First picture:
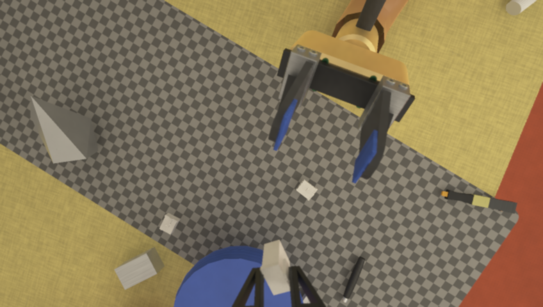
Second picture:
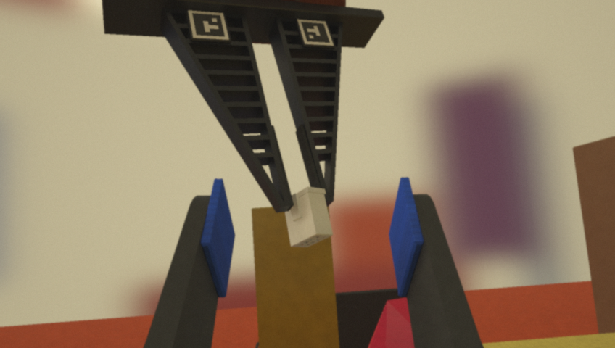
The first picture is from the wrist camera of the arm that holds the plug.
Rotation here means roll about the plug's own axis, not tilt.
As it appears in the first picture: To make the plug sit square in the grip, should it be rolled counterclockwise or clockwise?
Clockwise
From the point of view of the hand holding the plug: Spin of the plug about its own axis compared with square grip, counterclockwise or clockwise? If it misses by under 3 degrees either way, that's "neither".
Counterclockwise
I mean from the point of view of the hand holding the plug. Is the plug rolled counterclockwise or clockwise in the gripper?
Counterclockwise
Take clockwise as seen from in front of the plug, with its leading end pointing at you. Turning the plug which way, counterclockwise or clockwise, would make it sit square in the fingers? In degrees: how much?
Counterclockwise, 20 degrees
